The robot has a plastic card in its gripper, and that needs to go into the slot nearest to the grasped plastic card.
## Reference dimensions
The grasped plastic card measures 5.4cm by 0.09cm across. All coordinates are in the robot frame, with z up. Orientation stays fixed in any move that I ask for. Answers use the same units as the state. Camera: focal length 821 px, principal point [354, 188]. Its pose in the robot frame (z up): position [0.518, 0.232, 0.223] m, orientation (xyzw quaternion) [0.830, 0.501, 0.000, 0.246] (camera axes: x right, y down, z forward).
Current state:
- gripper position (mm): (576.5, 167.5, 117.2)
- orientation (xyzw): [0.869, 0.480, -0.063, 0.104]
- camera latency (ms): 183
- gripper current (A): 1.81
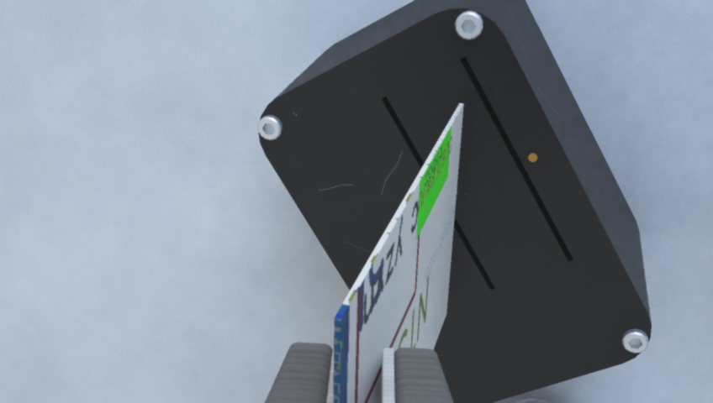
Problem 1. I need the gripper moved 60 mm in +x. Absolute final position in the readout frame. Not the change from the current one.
(636.5, 167.5, 117.2)
